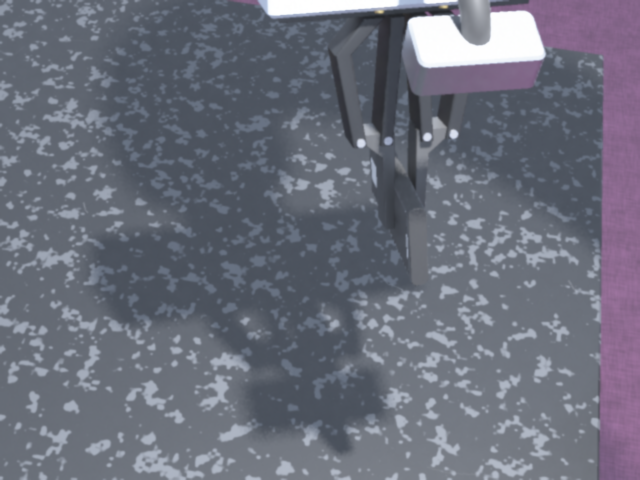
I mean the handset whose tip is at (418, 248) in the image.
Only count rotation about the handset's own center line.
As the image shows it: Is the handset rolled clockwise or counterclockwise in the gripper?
counterclockwise
